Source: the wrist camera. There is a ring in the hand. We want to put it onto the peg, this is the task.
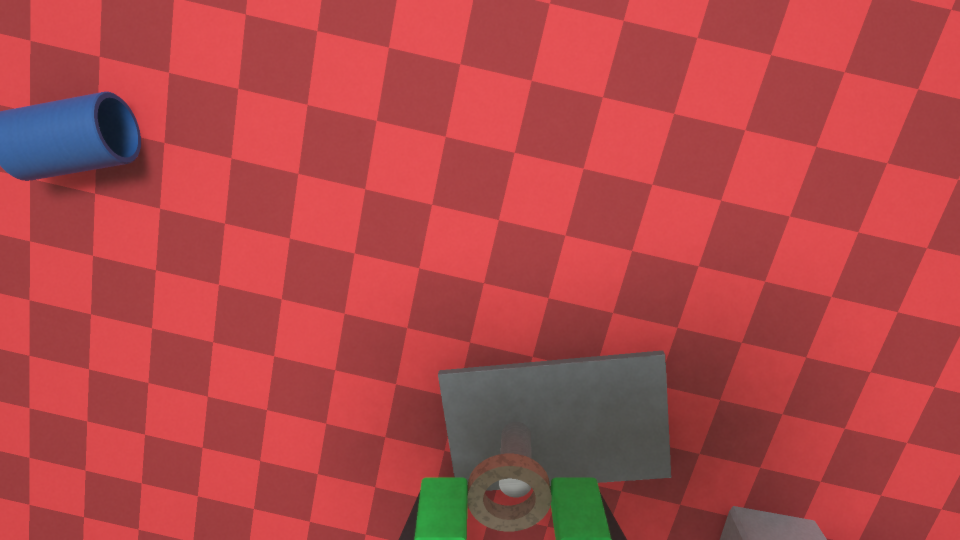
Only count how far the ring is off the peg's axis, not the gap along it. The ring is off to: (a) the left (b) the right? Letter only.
a
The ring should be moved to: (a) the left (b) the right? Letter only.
b
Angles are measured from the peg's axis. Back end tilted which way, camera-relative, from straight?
Away from the camera.
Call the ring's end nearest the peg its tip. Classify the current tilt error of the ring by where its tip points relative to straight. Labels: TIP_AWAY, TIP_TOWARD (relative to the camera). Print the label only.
TIP_TOWARD
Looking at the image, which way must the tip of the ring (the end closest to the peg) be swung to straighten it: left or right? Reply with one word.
right
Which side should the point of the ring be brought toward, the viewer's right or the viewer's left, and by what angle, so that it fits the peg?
The viewer's right, 4°
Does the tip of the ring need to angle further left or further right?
Further right
